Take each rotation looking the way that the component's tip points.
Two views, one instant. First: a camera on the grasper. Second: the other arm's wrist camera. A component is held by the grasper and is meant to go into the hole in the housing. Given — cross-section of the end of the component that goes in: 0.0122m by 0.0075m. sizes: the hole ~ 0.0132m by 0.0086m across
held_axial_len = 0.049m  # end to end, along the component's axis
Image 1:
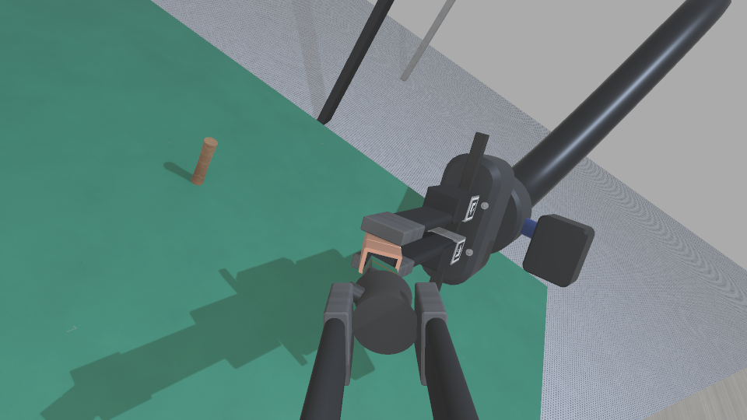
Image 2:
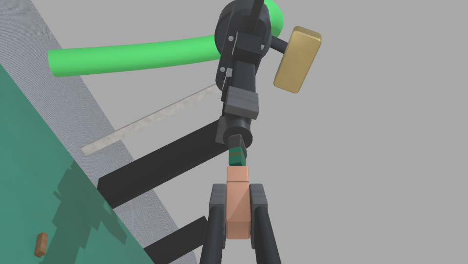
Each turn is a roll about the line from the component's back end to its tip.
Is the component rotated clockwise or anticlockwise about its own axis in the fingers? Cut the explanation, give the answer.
Clockwise

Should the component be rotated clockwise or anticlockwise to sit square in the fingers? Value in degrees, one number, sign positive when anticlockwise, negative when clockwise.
30
